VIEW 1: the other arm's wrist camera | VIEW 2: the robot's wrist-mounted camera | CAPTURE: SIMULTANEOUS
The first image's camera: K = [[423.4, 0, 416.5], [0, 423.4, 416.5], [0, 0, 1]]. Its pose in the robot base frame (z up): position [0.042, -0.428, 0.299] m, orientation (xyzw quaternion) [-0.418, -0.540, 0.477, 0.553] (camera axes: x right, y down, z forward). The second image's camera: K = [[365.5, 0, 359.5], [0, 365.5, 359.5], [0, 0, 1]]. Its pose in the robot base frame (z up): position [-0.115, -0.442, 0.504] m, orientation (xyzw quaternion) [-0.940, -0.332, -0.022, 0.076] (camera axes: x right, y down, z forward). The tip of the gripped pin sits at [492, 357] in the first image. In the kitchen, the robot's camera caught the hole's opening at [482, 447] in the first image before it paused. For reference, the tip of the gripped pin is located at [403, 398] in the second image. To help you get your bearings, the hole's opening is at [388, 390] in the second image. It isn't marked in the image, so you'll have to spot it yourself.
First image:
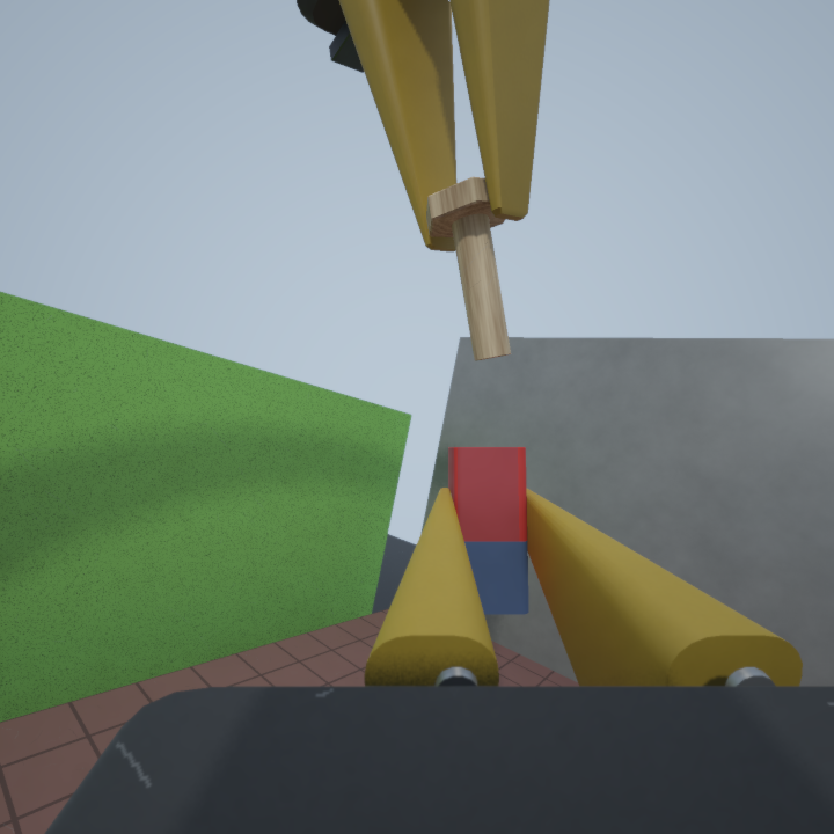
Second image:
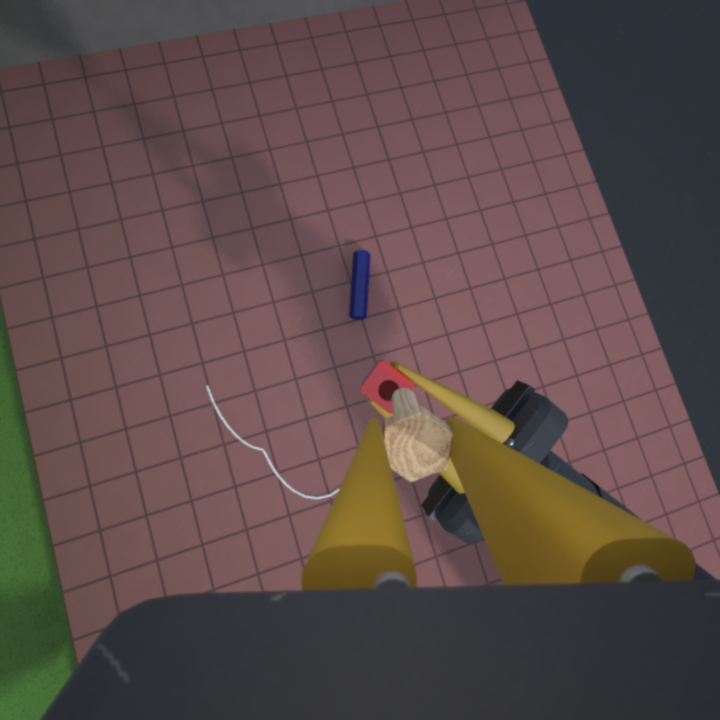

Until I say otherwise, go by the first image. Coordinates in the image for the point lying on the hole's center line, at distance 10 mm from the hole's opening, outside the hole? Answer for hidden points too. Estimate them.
[482, 415]
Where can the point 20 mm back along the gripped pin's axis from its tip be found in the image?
[481, 292]
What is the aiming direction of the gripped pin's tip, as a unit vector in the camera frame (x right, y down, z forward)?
[0.18, 0.98, 0.07]
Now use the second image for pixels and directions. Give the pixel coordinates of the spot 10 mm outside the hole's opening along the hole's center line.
[389, 392]
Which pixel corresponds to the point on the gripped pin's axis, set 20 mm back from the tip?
[407, 415]
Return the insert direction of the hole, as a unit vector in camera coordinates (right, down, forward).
[0.03, -0.03, 1.00]
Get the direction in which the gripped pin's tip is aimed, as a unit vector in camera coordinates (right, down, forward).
[0.02, -0.26, 0.97]
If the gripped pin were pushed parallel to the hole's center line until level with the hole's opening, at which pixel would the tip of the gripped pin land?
[399, 392]
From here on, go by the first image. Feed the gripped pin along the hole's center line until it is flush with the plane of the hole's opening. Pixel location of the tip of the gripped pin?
[493, 446]
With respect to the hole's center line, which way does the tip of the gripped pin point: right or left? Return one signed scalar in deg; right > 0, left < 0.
9
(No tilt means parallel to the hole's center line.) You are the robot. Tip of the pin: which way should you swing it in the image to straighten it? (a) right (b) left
b
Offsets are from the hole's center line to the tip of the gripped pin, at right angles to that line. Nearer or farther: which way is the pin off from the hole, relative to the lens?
Nearer
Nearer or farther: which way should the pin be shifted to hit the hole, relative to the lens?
Farther
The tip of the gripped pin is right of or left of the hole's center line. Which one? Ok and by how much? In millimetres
3.5 mm right
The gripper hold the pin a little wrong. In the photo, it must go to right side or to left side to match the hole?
Left side
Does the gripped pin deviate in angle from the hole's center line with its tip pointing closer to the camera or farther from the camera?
Farther
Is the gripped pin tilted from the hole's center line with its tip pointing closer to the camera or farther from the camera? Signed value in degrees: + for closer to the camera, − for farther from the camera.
-10
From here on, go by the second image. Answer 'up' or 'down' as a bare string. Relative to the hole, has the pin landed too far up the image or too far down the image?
down
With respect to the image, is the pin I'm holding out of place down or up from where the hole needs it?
down
